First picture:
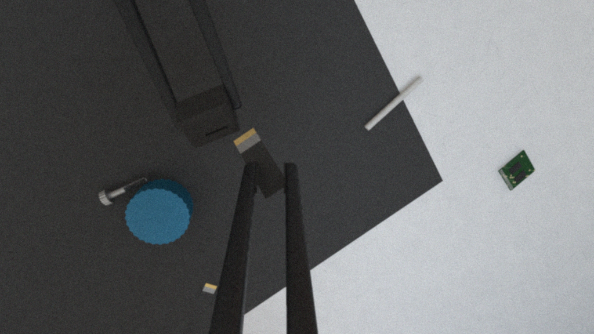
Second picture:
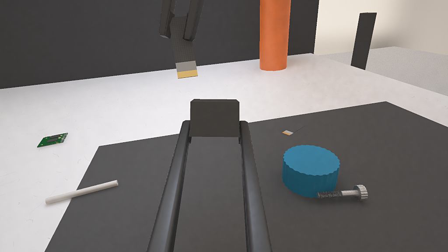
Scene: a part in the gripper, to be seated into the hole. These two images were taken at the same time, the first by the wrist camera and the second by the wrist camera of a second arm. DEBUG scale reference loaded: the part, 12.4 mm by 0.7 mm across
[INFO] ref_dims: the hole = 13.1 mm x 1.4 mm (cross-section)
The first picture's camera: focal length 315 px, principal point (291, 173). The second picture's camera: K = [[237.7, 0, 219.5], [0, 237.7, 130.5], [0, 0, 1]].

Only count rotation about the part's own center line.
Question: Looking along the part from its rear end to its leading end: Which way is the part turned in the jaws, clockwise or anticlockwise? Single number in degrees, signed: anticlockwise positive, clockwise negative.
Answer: 23
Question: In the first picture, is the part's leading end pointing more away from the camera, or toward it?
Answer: Away
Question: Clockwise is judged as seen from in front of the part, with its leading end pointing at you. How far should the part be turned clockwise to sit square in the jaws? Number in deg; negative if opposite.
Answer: -23
